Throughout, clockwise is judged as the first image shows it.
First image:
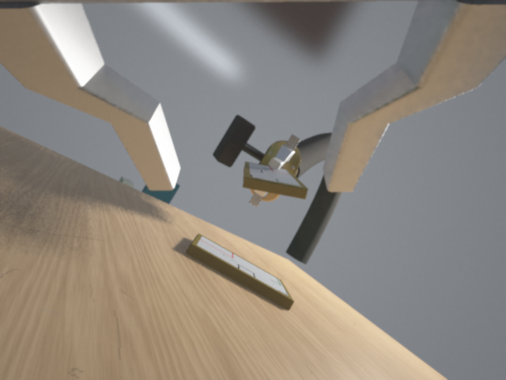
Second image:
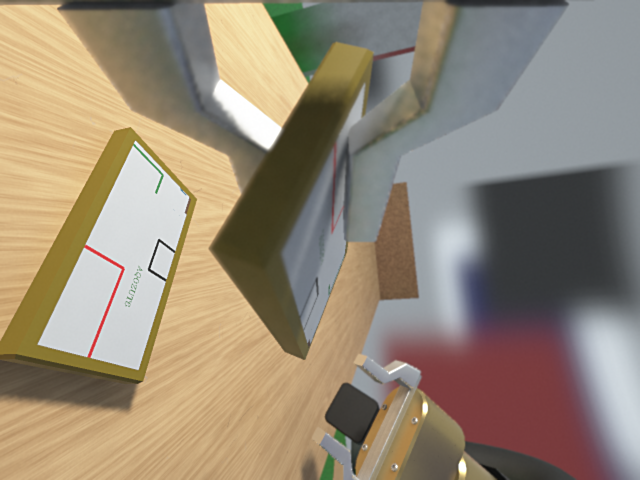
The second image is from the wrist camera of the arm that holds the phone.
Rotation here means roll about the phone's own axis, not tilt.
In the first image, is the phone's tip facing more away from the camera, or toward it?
toward
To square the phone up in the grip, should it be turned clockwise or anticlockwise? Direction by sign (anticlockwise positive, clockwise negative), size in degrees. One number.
-20
